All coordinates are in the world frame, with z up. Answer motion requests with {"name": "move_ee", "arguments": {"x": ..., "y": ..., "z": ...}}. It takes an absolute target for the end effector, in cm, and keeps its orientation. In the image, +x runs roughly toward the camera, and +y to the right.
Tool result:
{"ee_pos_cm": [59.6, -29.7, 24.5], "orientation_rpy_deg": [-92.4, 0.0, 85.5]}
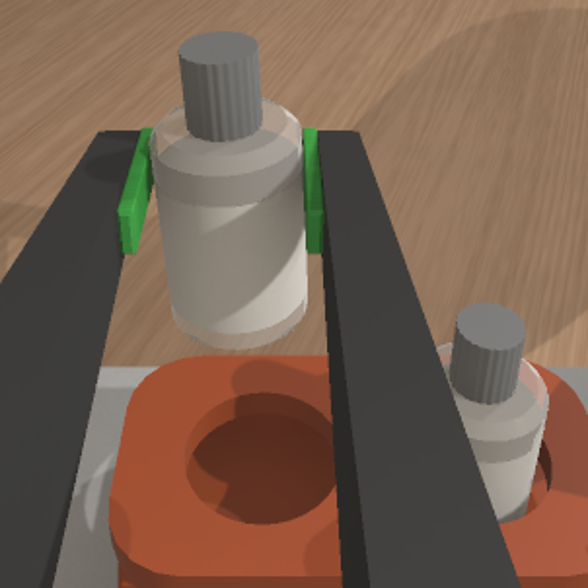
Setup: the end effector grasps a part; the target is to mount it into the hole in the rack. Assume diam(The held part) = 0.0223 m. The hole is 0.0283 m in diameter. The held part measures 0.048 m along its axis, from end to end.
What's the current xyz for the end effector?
[59.6, -29.7, 24.5]

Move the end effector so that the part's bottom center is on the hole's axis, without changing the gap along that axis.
{"name": "move_ee", "arguments": {"x": 60.0, "y": -29.4, "z": 24.5}}

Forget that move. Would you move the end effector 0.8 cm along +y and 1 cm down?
{"name": "move_ee", "arguments": {"x": 59.6, "y": -28.9, "z": 23.5}}
